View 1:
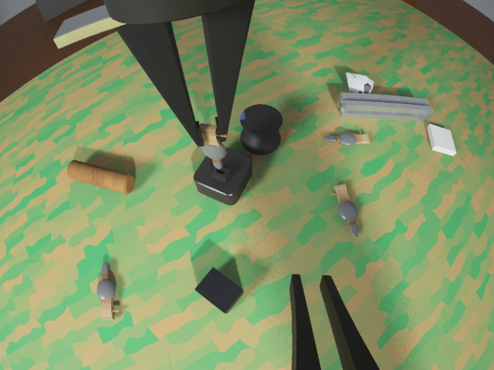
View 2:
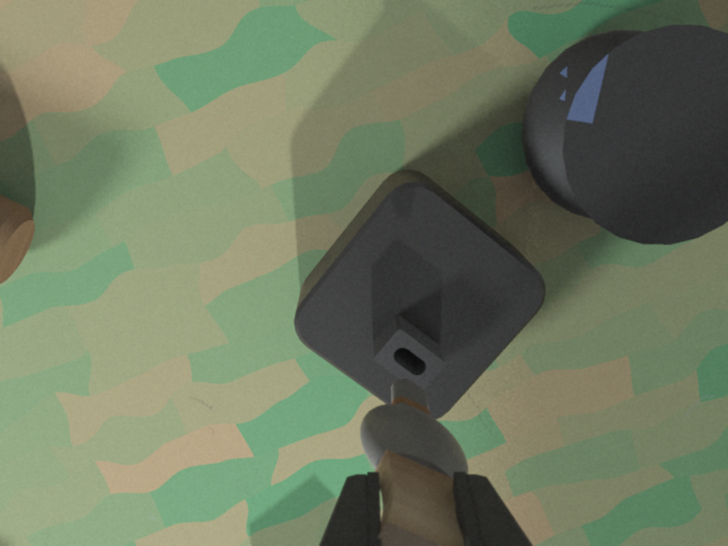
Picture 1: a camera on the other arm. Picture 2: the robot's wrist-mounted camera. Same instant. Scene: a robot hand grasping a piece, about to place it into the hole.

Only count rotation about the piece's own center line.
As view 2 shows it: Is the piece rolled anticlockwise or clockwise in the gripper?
clockwise

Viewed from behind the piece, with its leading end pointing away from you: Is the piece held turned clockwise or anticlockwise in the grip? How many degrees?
clockwise, 25.8 deg

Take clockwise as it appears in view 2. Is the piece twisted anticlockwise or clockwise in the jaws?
clockwise
